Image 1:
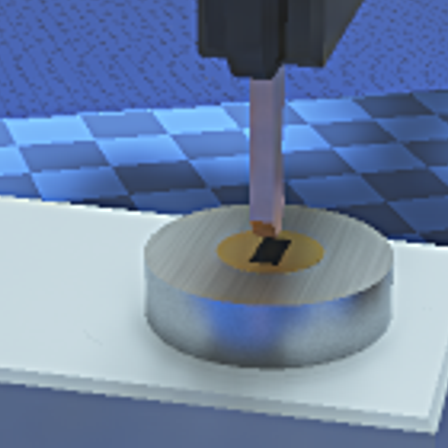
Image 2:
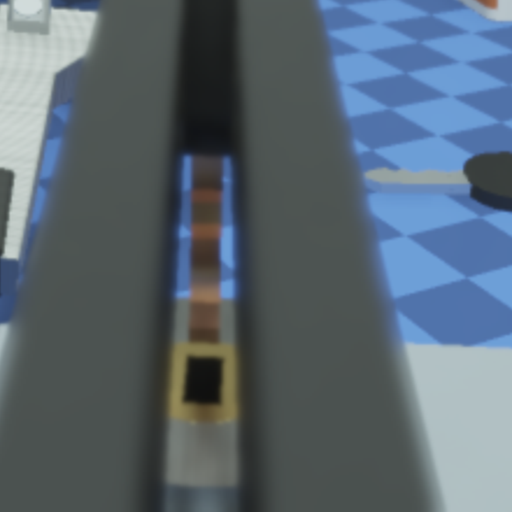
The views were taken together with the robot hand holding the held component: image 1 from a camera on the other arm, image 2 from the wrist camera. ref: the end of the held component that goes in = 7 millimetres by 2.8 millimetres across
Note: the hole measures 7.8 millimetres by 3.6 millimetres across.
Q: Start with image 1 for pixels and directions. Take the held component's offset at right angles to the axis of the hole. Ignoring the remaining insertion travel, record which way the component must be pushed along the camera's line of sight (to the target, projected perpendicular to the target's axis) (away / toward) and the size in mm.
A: Away, 1.9 mm
